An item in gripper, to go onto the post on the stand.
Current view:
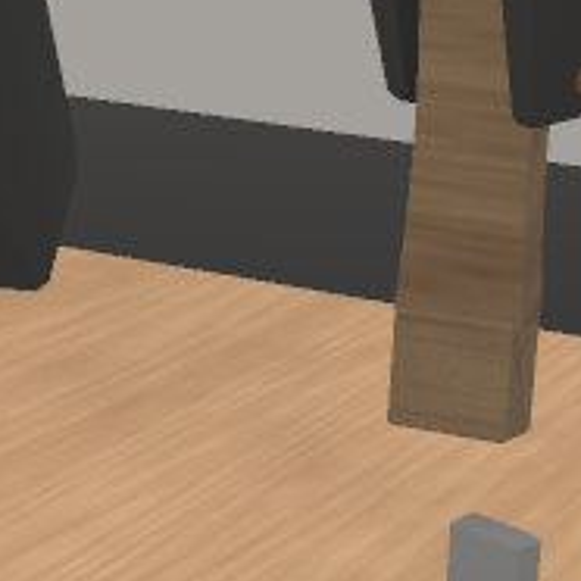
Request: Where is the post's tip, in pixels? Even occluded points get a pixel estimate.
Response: (495, 524)
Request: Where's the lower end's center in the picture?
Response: (458, 427)
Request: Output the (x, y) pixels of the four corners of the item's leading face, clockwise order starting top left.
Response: (385, 424), (415, 411), (531, 431), (503, 444)
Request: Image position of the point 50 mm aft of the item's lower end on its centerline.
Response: (490, 24)
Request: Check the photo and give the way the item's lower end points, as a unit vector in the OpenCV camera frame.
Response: [-0.07, 0.97, 0.23]
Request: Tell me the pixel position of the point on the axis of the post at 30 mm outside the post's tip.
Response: (513, 293)
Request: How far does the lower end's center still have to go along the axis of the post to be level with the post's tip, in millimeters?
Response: 10.9 mm
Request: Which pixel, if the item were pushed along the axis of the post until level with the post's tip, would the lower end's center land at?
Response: (453, 508)
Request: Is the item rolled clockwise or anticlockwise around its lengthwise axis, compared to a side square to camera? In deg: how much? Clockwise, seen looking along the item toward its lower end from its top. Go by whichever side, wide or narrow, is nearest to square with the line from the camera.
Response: clockwise, 23°
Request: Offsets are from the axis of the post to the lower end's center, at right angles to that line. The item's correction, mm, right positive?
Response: 5.6 mm
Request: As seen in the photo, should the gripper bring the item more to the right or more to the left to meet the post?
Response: It should bring it more to the right.
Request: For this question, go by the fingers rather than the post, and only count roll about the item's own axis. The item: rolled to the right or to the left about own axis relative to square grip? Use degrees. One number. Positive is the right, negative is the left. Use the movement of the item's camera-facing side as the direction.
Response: 17
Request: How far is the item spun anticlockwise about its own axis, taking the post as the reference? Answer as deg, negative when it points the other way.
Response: 17
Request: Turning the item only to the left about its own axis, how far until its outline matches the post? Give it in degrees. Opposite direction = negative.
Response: 17
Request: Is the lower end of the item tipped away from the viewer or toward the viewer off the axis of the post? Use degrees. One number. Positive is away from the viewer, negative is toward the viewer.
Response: -5
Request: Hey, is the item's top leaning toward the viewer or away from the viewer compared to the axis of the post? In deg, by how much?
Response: away, 5°
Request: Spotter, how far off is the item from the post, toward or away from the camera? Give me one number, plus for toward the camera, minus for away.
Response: -4.5 mm
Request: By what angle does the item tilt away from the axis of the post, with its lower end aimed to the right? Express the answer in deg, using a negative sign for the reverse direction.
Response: -1
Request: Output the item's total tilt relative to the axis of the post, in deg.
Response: 6°
